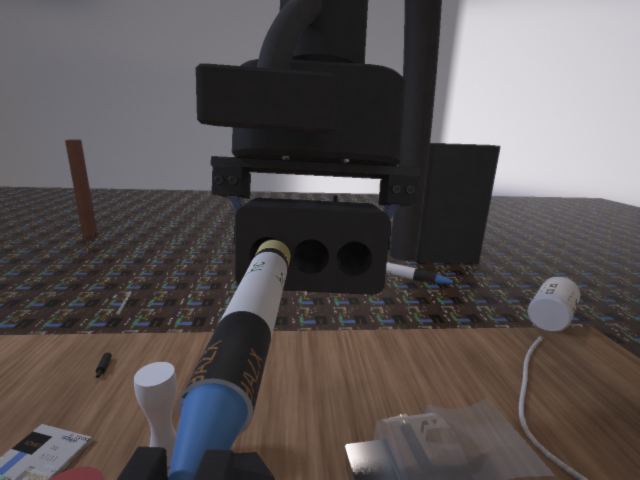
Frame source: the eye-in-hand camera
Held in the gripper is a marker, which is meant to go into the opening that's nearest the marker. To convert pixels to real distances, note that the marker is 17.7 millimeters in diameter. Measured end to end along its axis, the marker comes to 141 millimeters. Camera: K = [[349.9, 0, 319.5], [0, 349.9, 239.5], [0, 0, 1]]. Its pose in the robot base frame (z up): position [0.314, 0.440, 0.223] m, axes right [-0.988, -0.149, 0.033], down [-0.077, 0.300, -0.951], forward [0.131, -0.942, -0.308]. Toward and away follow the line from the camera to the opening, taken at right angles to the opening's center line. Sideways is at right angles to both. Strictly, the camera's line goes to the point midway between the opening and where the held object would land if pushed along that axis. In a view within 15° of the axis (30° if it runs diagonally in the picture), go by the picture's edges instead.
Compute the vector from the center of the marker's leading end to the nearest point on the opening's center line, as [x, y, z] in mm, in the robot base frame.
[4.3, 0.8, -1.8]
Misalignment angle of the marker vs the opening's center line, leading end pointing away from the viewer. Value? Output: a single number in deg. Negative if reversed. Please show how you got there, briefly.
If it were straight, the marker would be seen about 16° from end-on
It's seen about 21° from end-on
Its back end leans 21 - 16 = 5° away from the viewer, so its leading end points toward the viewer
Answer: -5
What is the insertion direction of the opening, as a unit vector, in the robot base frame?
[0.15, -0.98, -0.10]
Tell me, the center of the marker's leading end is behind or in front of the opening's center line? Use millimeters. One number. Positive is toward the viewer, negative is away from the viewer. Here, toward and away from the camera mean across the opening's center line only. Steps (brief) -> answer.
Leading end at (274, 255), opening at (267, 254)
Gap along the axis ≈ 7.3 mm
Pushed straight in, it lands at (275, 251)
Its miss has a component of 6.2 px toward the viewer
Scale that way ≈ 1.74 px/mm
Offset = 6.2 / 1.74 = 3.6 mm
Answer: 3.6
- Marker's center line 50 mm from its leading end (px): (258, 296)
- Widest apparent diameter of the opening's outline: 36 px
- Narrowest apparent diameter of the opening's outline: 34 px
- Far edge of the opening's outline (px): (259, 270)
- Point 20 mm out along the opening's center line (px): (262, 264)
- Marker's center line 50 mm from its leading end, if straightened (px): (258, 287)
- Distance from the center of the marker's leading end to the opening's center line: 4.7 mm
